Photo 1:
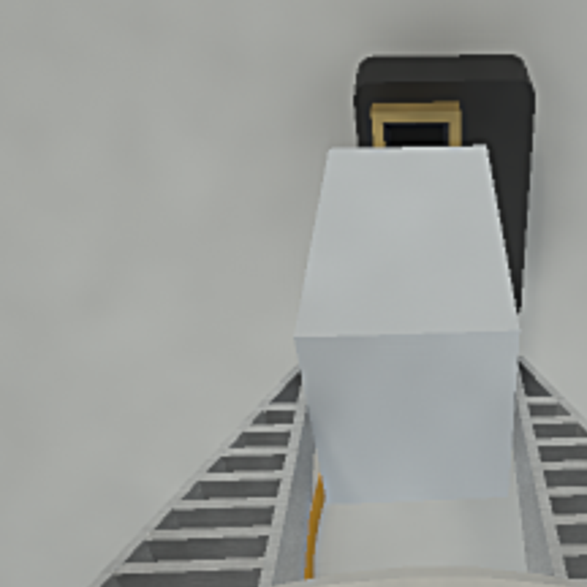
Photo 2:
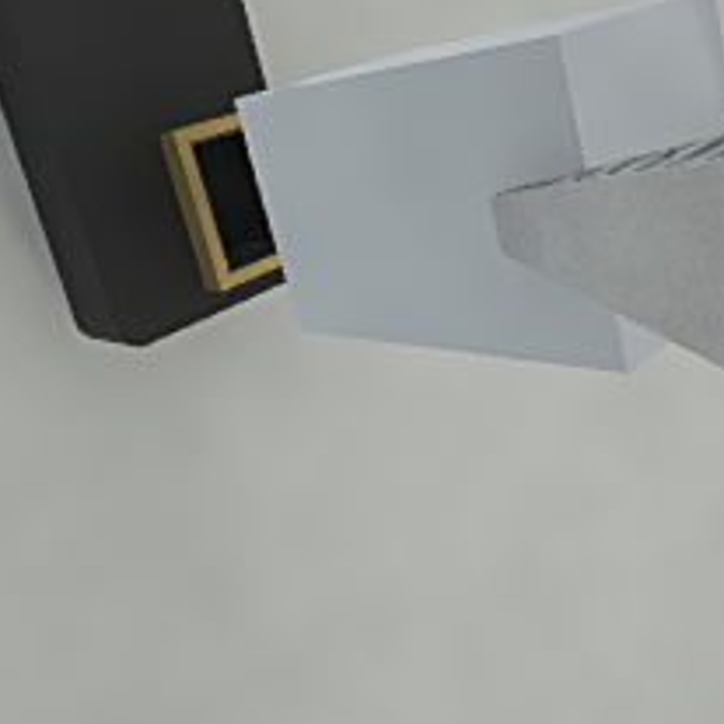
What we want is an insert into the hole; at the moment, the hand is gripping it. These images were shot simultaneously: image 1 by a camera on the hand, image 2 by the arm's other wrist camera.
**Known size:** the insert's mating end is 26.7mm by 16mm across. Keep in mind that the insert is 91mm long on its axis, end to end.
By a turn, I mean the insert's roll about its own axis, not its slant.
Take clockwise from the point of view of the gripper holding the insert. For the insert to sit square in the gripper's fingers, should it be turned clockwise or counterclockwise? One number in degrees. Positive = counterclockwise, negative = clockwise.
-1
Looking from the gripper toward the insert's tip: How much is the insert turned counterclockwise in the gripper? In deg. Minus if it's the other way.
1
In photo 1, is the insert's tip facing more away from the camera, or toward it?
Away
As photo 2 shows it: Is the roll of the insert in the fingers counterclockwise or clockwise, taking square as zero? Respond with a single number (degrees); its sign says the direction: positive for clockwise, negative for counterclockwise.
-1
